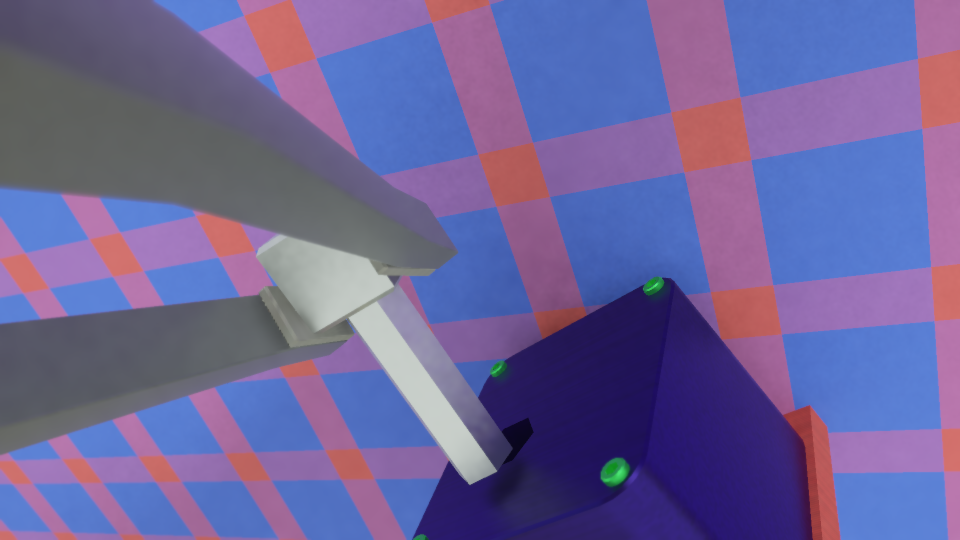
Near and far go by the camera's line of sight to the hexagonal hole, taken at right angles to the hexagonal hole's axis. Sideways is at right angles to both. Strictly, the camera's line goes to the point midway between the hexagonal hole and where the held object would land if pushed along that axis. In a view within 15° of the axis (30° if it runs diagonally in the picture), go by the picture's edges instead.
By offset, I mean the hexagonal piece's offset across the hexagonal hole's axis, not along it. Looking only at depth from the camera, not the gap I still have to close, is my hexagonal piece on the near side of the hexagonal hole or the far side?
It's on the near side.
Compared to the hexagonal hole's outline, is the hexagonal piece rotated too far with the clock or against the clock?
against
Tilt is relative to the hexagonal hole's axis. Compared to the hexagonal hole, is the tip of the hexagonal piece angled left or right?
Left.
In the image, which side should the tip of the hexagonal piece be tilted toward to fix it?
Right
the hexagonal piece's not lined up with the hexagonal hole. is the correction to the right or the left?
to the right
